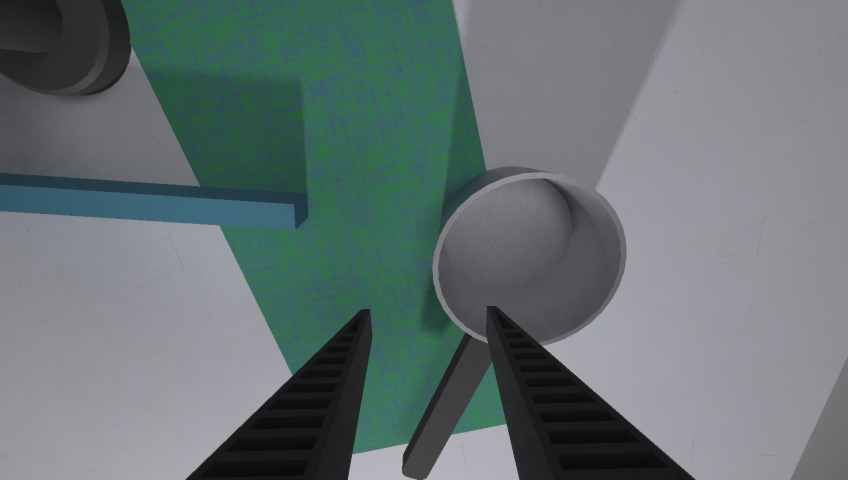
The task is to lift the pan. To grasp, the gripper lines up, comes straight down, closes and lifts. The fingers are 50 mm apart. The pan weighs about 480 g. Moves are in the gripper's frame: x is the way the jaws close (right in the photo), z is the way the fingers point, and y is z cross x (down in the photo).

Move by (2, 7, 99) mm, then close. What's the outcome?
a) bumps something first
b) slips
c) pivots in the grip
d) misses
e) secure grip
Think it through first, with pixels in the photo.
Open fingertips: (393, 251) and (465, 249)
Their height above the table: 35 mm
Way in: clear.
The fingers overlap it by 29 mm from their tips.
Width at the pads: 6 mm
Once gripped, the pads press on it head-on.
Weight: about 480 g
Center of mass: (507, 259), 53 mm horizontally from the middle of where it's gripped
The pads can hold that.
Answer: e

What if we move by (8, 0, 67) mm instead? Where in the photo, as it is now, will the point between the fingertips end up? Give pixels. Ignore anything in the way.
(440, 259)

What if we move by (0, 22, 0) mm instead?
(429, 362)

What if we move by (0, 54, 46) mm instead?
(429, 355)

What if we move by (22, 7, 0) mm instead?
(478, 333)
